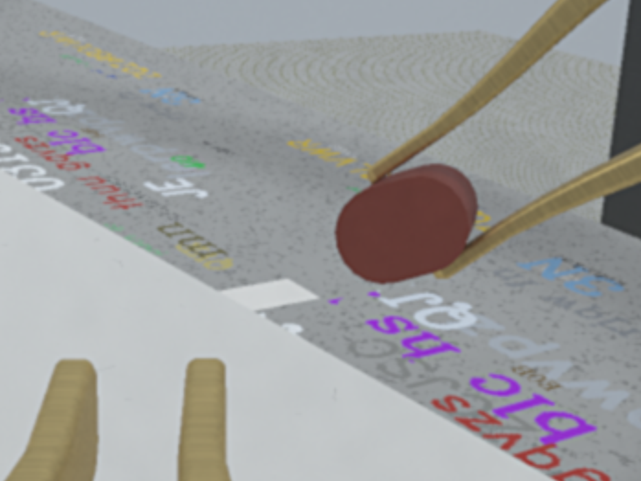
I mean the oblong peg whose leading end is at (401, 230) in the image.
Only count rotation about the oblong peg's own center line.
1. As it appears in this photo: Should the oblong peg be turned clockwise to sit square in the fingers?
No
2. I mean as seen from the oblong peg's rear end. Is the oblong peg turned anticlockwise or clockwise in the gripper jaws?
Anticlockwise
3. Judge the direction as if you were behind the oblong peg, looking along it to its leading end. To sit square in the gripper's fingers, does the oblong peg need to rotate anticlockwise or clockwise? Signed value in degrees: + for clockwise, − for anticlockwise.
+18
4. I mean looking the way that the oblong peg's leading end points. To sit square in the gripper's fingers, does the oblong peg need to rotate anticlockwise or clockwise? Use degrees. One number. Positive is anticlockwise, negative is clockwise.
-18
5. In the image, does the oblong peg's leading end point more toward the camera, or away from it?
Toward
